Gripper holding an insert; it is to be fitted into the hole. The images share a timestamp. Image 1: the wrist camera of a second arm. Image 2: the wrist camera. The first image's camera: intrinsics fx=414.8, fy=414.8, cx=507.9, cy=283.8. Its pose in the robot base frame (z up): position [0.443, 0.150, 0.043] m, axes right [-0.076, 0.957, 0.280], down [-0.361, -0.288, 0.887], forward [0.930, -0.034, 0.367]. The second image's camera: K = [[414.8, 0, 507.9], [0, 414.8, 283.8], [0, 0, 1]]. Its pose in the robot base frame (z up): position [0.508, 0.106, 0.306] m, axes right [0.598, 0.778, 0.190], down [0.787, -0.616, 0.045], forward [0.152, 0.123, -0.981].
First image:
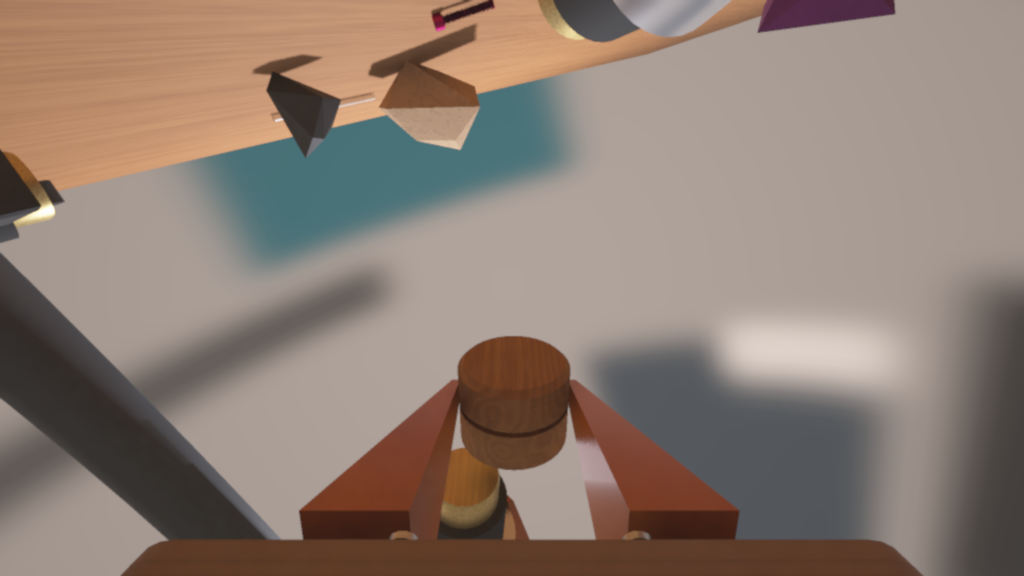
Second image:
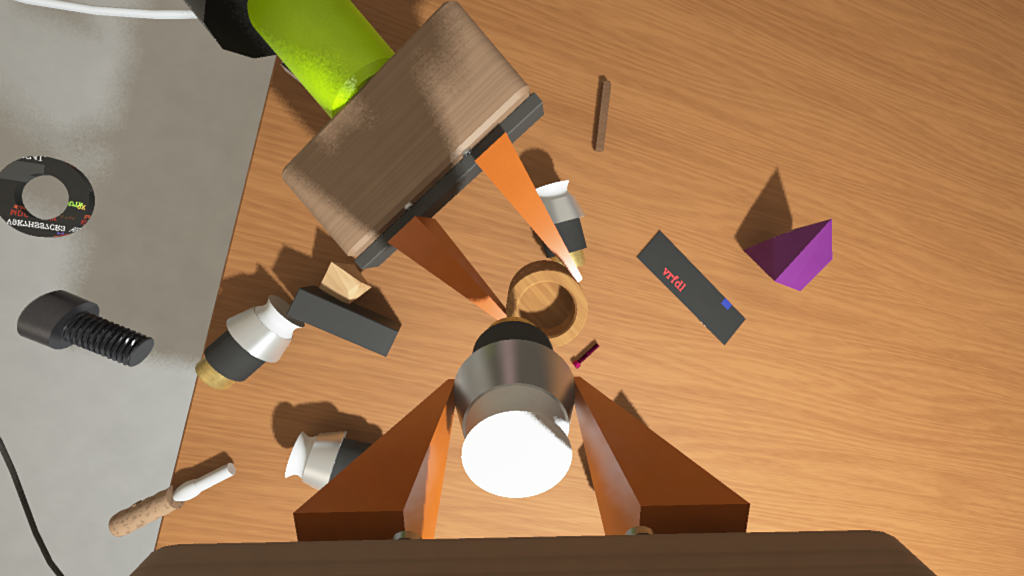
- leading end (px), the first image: (465, 474)
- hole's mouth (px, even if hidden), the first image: (513, 430)
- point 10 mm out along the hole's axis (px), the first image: (513, 454)
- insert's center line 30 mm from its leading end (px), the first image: (464, 526)
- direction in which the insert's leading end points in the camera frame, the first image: [0.07, -0.87, -0.49]
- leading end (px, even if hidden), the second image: (512, 342)
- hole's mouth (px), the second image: (546, 309)
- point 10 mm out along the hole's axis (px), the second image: (548, 316)
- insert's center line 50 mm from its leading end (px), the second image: (515, 430)
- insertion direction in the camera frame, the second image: [0.04, -0.22, 0.98]
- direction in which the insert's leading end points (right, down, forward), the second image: [-0.01, -0.36, 0.93]
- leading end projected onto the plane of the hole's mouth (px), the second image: (513, 329)
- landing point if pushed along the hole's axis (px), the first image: (463, 436)
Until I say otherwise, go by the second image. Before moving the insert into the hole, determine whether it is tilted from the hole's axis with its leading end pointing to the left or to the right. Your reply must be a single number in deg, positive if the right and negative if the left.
-2
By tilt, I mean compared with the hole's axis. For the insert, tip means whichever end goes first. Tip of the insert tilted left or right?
Left
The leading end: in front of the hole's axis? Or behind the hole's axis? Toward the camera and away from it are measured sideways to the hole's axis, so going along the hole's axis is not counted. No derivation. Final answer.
behind
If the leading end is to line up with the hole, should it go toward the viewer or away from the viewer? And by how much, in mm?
toward, 8 mm
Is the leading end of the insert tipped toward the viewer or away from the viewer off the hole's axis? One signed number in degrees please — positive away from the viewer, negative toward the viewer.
-9
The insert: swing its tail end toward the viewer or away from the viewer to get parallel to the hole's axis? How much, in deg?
toward, 9°
